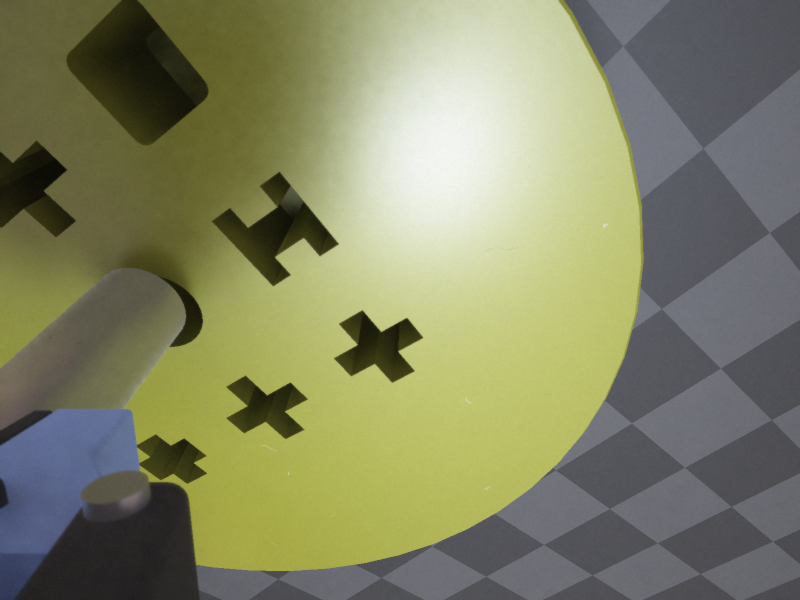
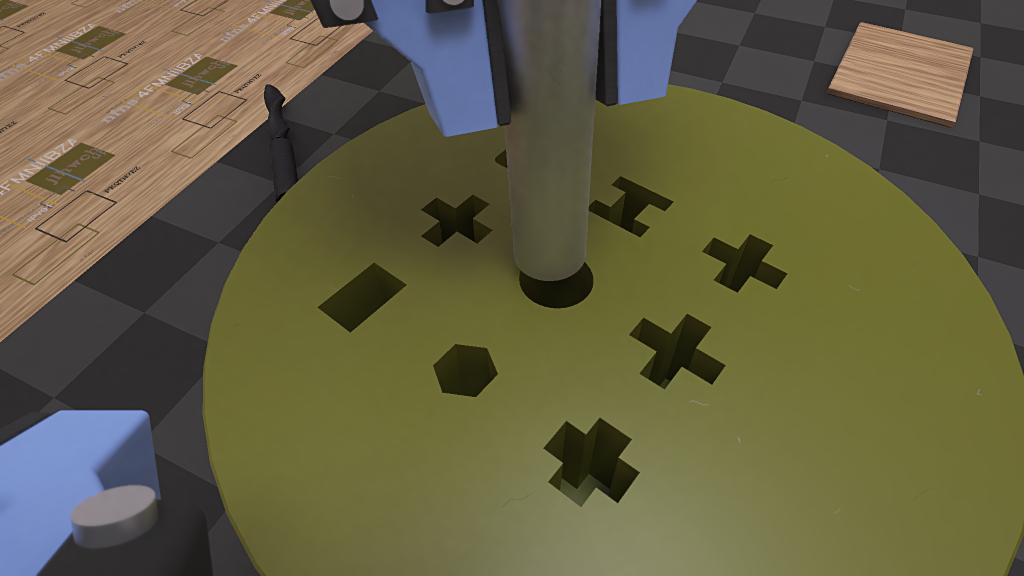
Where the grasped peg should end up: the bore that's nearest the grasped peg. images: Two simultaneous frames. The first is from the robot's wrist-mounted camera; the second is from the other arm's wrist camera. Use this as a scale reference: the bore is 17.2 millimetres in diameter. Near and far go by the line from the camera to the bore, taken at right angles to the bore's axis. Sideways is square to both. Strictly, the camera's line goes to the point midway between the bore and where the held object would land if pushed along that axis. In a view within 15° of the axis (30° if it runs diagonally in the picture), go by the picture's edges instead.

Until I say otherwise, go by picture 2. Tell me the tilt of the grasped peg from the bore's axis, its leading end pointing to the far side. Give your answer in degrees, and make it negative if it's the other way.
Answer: 1
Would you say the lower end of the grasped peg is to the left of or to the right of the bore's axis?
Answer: Left
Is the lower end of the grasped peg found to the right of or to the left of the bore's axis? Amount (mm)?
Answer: Left, 1.8 mm
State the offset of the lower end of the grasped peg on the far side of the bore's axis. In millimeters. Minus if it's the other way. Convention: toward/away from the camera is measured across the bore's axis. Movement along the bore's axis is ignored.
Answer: 3.9
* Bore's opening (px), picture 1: x=159, y=312
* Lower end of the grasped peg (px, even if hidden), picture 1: x=144, y=304
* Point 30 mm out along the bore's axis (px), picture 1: x=74, y=422
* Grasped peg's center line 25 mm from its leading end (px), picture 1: x=61, y=394
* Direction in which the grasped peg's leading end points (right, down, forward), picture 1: [0.05, -0.54, 0.84]
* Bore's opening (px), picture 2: x=556, y=278
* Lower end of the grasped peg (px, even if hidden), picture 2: x=549, y=255
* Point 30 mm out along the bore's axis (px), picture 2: x=562, y=178
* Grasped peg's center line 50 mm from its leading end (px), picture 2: x=548, y=56
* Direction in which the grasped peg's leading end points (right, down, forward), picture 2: [0.05, 0.63, 0.78]
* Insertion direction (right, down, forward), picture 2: [0.02, 0.64, 0.77]
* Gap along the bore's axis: 3.5 mm
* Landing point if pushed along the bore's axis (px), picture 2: x=549, y=265
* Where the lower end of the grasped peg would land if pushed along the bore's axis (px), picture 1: x=152, y=294
